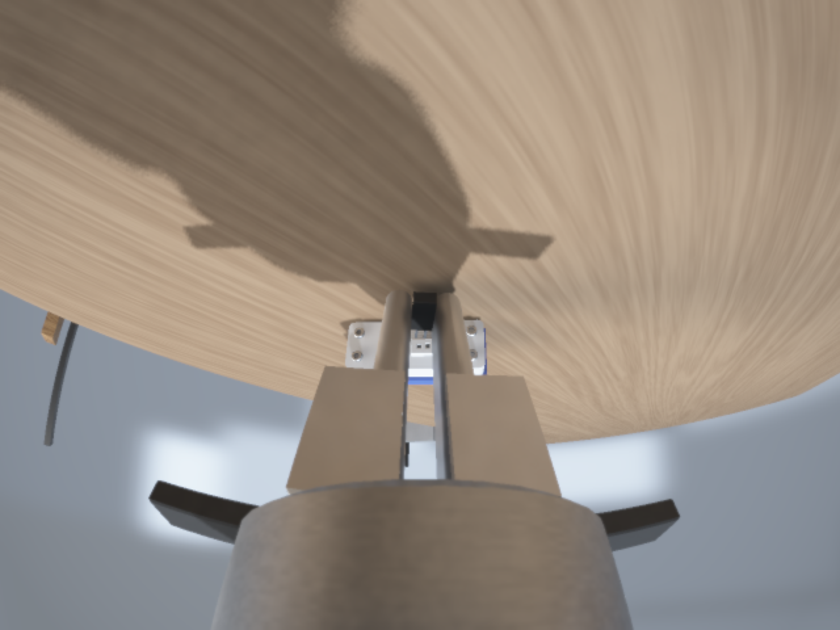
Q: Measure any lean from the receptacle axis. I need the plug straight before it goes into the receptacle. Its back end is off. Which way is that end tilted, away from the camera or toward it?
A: Away from the camera.
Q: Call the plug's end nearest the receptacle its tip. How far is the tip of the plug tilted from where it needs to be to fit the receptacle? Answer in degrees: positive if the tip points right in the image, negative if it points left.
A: -12°
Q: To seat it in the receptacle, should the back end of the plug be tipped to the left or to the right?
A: left
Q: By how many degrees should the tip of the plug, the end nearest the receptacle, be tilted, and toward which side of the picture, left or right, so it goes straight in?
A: 12° to the right
